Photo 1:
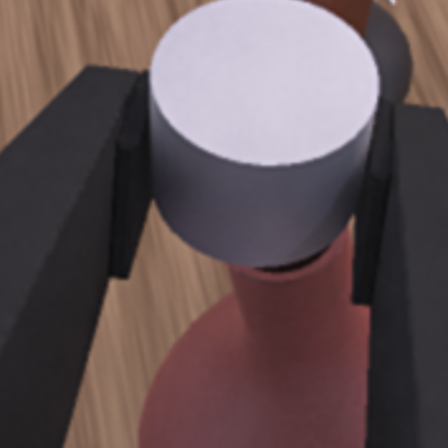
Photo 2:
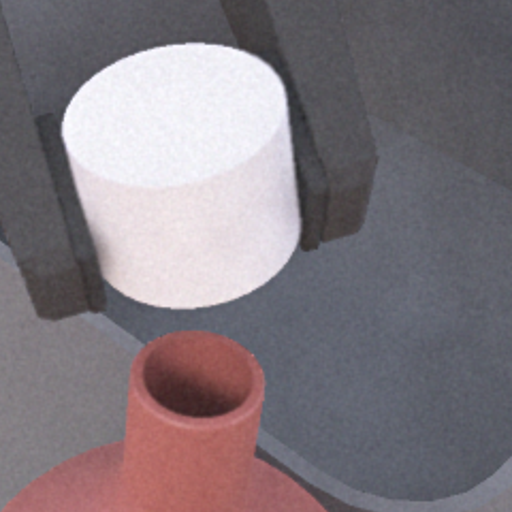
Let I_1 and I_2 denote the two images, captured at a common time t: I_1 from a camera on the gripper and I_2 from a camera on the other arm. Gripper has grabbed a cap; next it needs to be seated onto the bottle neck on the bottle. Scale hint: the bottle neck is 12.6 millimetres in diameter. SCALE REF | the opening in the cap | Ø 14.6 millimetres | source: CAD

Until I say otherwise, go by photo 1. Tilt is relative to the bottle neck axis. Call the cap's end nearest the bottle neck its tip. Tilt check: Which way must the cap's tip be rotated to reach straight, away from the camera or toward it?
The tip must be rotated 5° toward the camera.
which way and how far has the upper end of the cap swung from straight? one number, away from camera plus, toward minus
-5°
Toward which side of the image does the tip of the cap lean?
Left
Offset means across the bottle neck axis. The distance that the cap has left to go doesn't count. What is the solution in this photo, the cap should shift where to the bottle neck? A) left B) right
B
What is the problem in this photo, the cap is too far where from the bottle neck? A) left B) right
A
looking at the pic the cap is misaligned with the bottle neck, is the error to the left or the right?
to the left
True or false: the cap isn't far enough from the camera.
True
